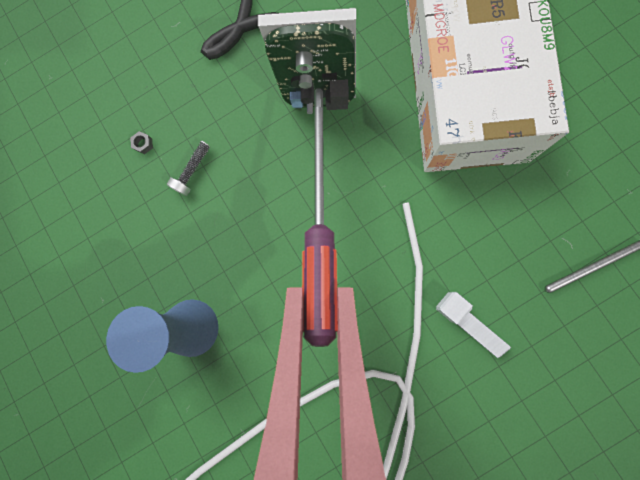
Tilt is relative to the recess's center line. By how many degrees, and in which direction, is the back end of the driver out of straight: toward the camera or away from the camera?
13.0°, toward the camera
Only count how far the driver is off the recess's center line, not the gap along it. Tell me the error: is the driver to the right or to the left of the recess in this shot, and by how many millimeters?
To the right, 6 millimeters
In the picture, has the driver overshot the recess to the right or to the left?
It has overshot to the right.
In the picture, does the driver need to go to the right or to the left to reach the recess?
It needs to go to the left.
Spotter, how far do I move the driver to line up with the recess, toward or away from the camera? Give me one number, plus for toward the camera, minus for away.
+14 mm
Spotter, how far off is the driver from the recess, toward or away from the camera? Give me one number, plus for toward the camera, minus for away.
-14 mm
